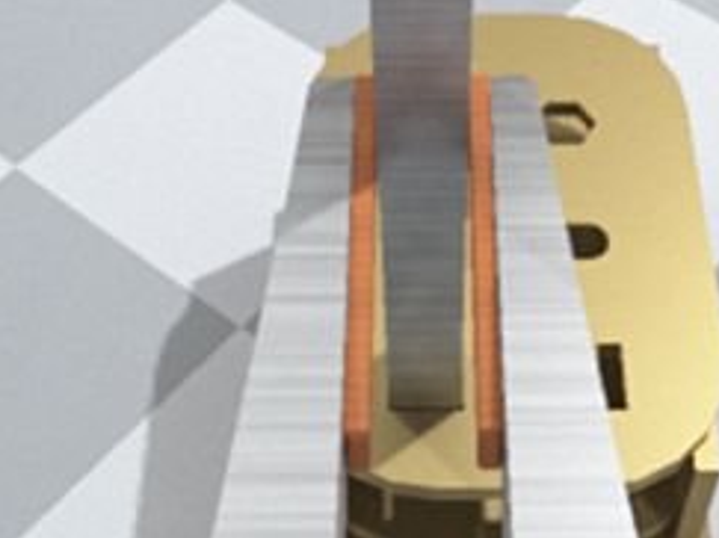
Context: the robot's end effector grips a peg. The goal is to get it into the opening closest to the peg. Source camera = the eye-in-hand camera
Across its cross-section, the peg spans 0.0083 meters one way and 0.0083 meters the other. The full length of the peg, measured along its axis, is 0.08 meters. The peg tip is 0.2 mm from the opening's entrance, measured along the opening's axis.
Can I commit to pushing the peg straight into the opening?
Yes. It's lined up and straight, so slide it straight in.
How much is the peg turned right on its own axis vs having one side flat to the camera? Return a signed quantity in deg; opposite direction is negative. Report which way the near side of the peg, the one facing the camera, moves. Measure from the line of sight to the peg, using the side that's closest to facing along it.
0
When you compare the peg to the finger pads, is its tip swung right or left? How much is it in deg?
0°
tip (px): (425, 377)
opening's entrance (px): (425, 377)
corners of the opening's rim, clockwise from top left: (388, 346), (462, 345), (463, 410), (387, 411)
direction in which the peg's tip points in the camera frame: [-0.01, 0.64, 0.77]
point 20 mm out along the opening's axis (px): (425, 278)
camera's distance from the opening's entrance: 17.0 cm
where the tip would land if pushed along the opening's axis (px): (425, 377)
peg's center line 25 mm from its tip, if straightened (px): (424, 249)
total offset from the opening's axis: 0 mm
